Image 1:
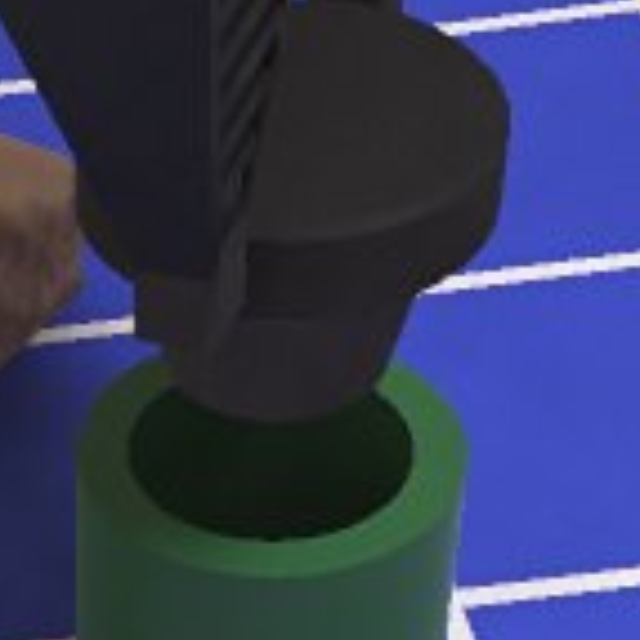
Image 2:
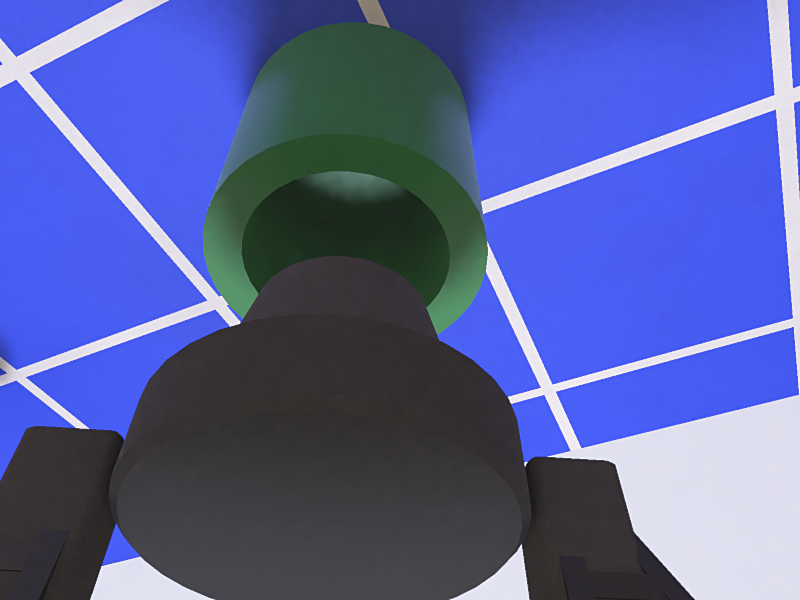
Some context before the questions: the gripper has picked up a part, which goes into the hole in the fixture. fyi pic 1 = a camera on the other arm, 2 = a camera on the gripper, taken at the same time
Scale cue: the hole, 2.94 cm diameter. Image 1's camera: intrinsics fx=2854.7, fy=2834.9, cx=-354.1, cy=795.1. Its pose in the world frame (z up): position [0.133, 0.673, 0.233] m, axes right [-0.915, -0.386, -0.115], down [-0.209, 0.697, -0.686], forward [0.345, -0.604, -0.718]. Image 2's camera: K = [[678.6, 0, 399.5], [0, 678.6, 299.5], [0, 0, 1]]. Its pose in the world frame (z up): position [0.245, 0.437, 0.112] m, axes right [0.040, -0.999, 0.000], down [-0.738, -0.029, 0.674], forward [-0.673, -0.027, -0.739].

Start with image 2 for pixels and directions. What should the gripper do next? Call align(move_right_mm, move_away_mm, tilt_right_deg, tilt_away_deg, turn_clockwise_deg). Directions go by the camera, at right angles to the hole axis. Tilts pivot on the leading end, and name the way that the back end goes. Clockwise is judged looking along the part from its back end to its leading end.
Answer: align(-0.1, -0.1, 0, 0, 0)
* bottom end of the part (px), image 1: (275, 351)
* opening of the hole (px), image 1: (269, 448)
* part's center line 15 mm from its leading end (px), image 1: (282, 229)
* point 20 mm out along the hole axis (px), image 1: (277, 293)
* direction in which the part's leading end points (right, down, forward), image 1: [0.11, 0.69, 0.72]
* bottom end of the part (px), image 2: (341, 324)
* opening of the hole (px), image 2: (346, 261)
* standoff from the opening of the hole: 12.7 mm
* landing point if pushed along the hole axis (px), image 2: (347, 261)
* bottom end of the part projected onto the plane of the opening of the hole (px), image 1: (270, 447)
